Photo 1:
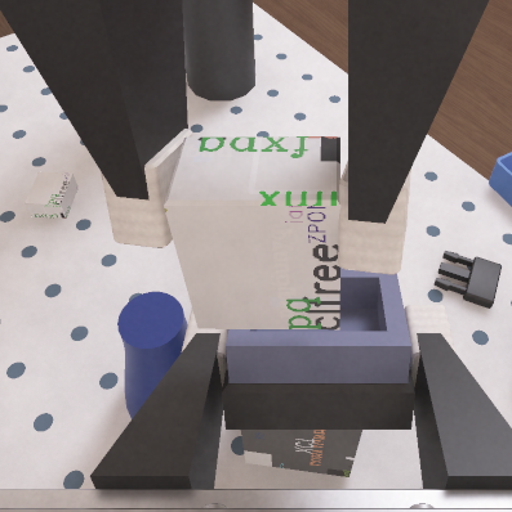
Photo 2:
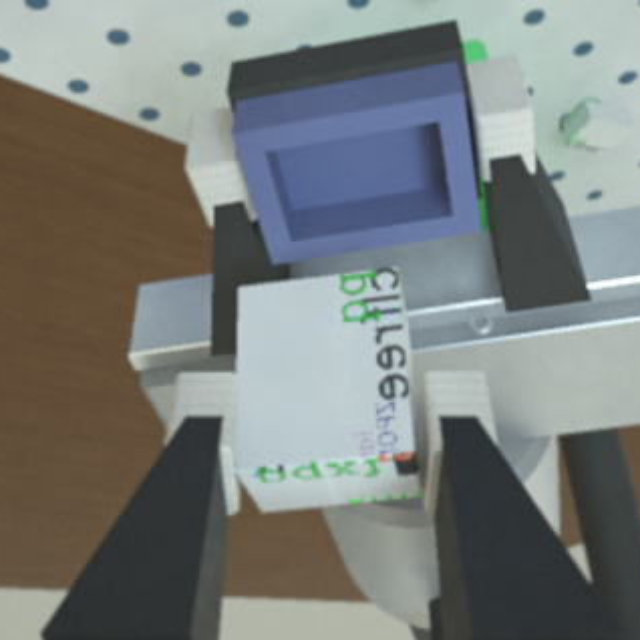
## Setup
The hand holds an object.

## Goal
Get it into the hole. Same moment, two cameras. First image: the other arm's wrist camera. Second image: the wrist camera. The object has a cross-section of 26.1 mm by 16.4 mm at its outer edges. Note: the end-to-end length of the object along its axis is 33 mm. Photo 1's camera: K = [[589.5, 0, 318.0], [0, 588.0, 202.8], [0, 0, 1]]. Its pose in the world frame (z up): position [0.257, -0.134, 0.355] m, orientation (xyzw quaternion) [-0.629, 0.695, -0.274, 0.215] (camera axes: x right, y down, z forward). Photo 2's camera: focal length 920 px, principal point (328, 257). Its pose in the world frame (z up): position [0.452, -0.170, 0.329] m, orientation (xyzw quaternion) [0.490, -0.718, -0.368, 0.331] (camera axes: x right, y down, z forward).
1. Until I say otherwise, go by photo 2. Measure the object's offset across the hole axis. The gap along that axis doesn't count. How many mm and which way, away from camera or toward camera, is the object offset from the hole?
15 mm away from the camera.
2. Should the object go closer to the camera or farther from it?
Closer
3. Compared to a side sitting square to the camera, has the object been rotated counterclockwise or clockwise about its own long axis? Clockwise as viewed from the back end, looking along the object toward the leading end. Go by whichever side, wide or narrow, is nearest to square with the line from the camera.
Counterclockwise
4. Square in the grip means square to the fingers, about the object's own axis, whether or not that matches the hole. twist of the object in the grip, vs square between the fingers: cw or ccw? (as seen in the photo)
ccw
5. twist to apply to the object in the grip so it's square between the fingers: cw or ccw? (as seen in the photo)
cw
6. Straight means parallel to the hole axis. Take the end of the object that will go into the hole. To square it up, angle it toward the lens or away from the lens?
Away from the lens
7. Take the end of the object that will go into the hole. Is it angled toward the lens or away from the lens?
Toward the lens
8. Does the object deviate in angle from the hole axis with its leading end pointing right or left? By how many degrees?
Left, 2°
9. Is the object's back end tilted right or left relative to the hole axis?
Right
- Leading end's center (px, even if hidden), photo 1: (272, 295)
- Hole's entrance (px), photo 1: (318, 302)
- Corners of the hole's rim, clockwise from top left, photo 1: (258, 277), (379, 277), (387, 331), (249, 331)
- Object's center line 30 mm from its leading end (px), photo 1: (258, 179)
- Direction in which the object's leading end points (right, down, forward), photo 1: [0.02, 0.72, 0.69]
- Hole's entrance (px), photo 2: (361, 184)
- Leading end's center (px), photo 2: (325, 301)
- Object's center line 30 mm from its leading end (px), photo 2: (332, 468)
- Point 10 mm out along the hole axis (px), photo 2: (363, 220)
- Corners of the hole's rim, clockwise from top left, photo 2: (264, 152), (439, 121), (453, 215), (291, 242)
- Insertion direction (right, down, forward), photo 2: [0.00, -0.63, 0.77]
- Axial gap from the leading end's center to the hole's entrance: 13 mm
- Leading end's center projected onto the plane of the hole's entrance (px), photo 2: (326, 254)
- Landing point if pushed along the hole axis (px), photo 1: (274, 344)
